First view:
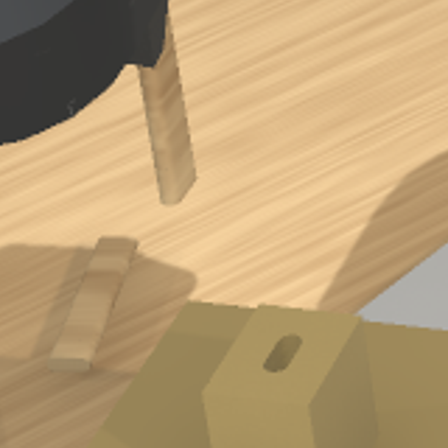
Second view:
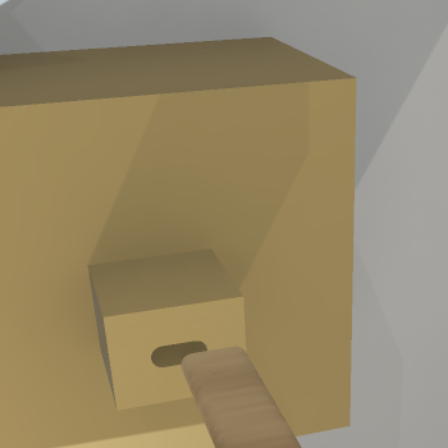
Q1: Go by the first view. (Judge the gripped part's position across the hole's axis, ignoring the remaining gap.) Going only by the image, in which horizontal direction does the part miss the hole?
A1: Leftward
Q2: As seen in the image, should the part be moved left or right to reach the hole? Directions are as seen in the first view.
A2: Right
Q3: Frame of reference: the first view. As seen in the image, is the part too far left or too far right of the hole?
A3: Too far left
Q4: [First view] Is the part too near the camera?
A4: No
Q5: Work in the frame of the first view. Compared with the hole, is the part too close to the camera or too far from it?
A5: Too far
